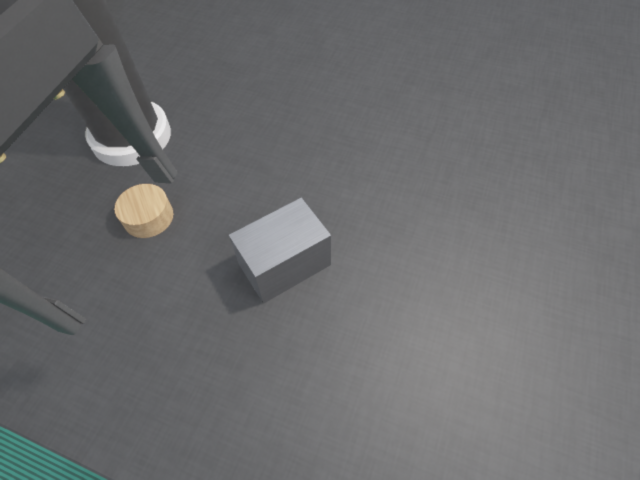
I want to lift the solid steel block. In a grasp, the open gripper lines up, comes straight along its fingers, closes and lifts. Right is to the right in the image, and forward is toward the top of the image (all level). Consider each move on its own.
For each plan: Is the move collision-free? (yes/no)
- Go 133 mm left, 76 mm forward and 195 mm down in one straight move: no
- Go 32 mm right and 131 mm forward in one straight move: yes
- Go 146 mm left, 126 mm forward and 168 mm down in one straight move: yes
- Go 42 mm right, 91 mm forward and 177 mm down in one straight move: no
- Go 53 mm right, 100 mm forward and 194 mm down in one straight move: no
